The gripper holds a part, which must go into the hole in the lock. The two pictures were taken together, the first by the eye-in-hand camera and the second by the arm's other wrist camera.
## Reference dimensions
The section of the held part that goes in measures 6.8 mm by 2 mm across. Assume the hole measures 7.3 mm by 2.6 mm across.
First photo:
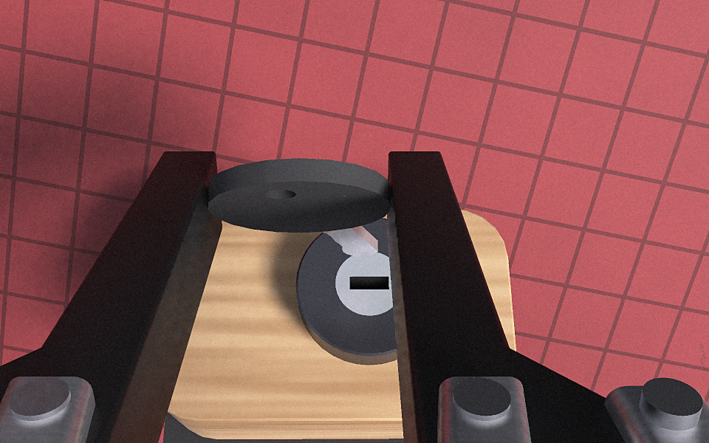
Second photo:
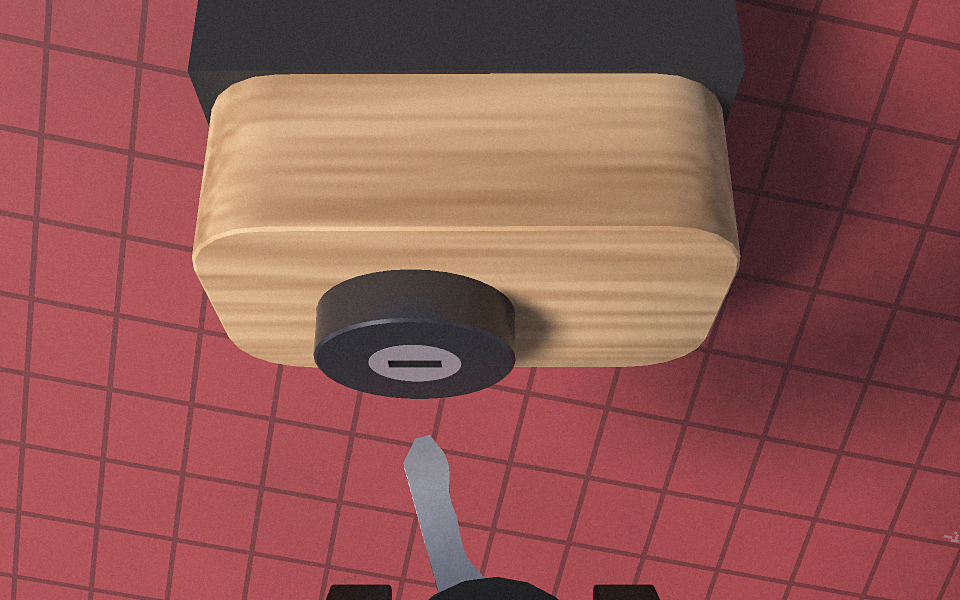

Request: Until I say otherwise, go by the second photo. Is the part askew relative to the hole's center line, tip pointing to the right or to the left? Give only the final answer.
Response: Left
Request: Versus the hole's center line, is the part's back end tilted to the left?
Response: No
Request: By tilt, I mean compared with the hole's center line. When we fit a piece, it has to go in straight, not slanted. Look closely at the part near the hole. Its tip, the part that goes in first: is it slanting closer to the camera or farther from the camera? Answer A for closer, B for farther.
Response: B
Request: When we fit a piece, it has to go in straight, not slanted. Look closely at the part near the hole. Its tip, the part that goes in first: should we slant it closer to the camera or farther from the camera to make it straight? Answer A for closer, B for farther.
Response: A
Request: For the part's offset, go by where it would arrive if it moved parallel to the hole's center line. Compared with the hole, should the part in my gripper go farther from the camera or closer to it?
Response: It should go closer to the camera.
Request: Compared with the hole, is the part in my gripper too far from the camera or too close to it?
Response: It's too far from the camera.
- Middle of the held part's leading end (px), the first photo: (363, 251)
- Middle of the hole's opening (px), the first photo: (369, 283)
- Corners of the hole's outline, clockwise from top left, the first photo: (349, 276), (388, 276), (389, 289), (349, 289)
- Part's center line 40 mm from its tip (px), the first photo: (283, 185)
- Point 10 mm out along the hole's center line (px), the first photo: (370, 264)
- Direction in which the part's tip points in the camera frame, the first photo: [0.27, 0.25, 0.93]
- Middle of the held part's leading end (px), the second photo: (422, 440)
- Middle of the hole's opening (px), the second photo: (414, 363)
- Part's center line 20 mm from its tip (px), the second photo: (462, 577)
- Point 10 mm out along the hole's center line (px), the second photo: (413, 432)
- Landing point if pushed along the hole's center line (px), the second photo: (424, 370)
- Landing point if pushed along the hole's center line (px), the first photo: (362, 271)
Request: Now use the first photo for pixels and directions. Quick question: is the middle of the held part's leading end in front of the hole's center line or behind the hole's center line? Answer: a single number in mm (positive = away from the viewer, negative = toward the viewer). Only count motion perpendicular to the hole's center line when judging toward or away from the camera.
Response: +2.3
